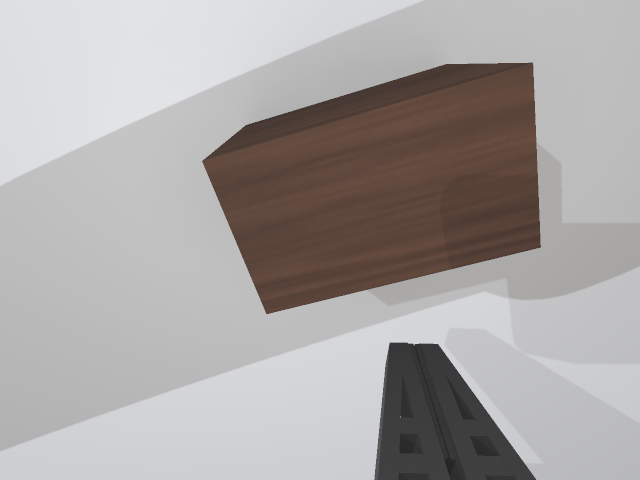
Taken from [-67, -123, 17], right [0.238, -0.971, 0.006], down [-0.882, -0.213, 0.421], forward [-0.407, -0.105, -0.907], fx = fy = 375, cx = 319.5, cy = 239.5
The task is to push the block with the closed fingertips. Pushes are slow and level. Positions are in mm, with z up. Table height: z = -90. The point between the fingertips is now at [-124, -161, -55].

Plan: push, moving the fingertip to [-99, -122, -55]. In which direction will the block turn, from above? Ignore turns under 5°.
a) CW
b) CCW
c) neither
a
